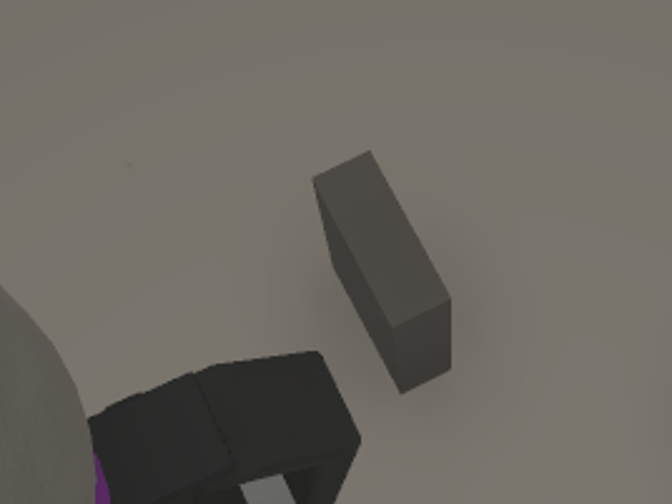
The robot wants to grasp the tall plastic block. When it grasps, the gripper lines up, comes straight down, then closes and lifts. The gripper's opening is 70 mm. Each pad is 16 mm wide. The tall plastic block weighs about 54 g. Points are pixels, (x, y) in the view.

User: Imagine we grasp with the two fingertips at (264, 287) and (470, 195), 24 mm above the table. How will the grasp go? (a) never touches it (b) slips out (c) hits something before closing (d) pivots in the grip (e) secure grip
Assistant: e
